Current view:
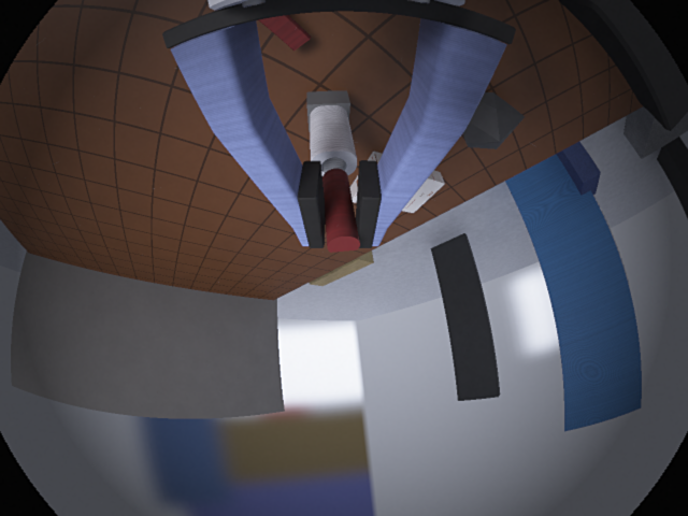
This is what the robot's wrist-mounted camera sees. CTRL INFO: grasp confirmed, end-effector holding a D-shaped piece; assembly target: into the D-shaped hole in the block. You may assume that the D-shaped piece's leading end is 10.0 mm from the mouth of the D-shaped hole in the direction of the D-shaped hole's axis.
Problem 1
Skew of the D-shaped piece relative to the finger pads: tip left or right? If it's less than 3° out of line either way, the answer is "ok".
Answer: Left
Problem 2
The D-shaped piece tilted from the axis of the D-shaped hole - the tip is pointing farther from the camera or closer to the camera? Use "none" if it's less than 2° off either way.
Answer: Farther
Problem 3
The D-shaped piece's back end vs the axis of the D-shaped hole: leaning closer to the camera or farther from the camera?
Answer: Closer
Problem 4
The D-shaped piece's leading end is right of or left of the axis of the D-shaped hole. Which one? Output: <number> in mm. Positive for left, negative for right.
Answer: 0.0
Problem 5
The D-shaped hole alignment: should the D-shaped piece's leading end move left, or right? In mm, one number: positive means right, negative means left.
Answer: 0.0
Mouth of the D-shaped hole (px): [333, 166]
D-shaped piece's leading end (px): [335, 178]
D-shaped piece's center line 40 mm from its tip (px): [341, 229]
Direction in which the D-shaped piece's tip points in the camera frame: [-0.10, -0.85, 0.52]
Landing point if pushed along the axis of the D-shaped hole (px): [333, 166]
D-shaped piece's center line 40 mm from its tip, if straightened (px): [341, 236]
